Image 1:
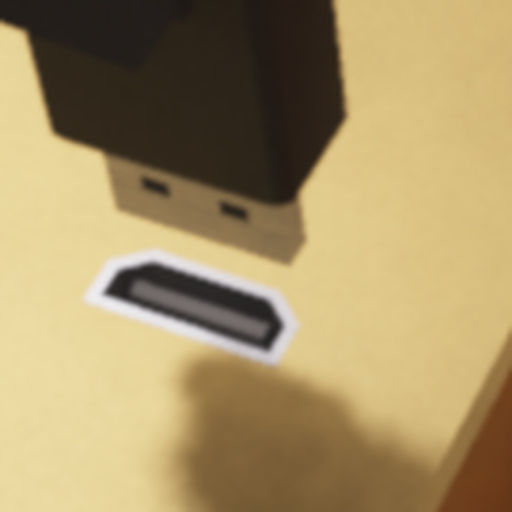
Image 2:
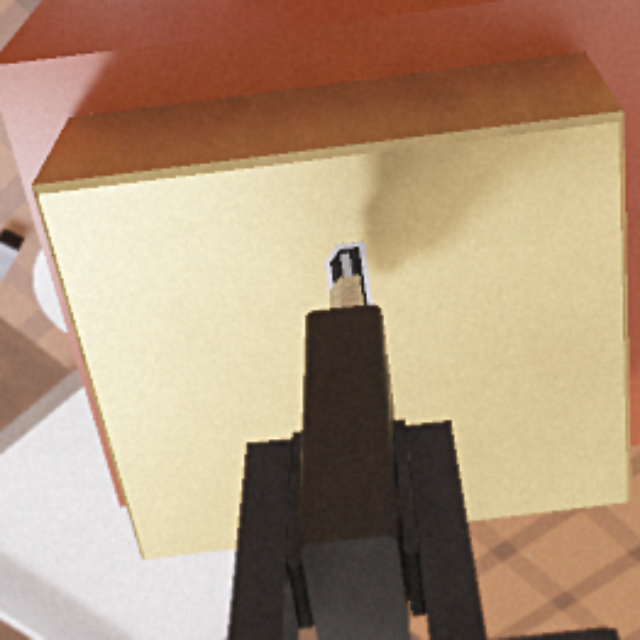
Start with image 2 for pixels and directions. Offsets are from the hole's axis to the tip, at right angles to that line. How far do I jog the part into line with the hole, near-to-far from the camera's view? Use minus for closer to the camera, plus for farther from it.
+3 mm
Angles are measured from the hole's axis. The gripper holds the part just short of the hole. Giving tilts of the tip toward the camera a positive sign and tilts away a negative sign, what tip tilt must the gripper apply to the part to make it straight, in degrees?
-2°
